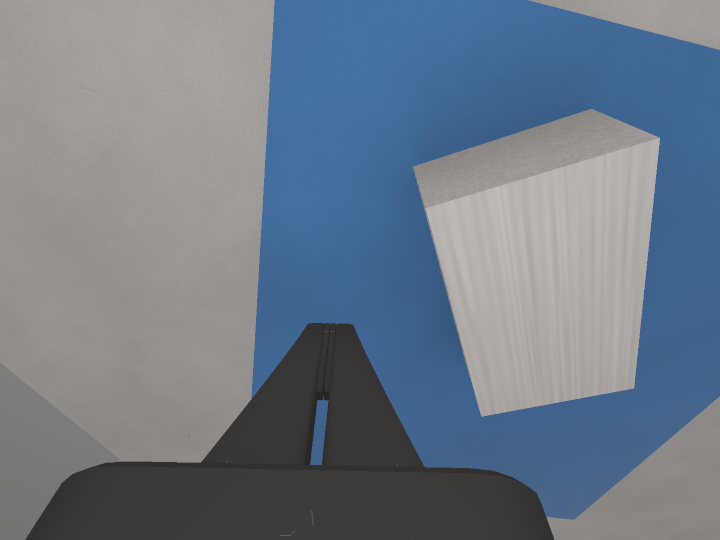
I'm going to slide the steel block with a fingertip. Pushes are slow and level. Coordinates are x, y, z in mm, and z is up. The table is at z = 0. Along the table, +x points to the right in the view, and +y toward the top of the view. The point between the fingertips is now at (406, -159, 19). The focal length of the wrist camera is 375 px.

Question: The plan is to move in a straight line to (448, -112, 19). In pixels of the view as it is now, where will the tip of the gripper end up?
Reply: (470, 204)

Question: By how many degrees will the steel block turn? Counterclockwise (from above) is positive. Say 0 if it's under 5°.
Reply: -24

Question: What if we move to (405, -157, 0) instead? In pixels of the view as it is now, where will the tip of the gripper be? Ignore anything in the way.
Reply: (330, 290)
